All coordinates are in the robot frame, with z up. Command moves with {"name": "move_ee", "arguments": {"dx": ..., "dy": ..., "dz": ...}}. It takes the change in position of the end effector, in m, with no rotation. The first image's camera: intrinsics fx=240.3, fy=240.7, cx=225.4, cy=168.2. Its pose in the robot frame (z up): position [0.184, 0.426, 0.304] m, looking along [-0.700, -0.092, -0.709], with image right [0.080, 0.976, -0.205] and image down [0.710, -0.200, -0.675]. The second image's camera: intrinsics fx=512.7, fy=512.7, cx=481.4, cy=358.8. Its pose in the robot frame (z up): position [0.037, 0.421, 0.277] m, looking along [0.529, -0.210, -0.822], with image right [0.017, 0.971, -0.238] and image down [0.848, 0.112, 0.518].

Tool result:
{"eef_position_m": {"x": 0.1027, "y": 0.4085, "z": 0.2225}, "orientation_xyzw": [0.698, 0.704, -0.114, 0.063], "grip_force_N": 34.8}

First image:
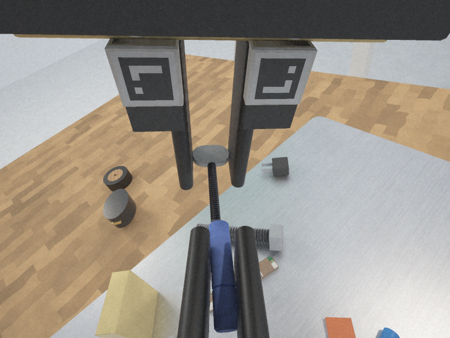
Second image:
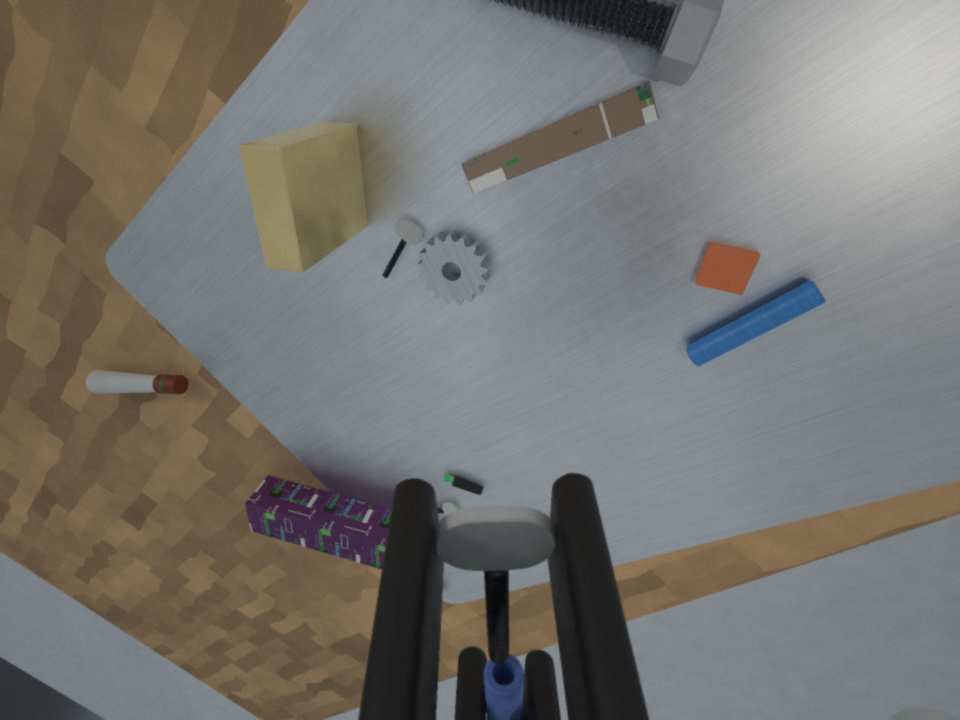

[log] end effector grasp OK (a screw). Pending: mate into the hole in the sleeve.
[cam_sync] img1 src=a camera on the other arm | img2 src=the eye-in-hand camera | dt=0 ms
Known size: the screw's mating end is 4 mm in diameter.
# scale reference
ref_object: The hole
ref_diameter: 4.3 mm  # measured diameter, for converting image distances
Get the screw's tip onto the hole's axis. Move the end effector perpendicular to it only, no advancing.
{"name": "move_ee", "arguments": {"dx": 0.0001, "dy": 0.0014, "dz": 0.0021}}
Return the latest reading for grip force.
34.8 N
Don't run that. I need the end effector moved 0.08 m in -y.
{"name": "move_ee", "arguments": {"dx": 0.0000, "dy": -0.0800, "dz": 0.0000}}
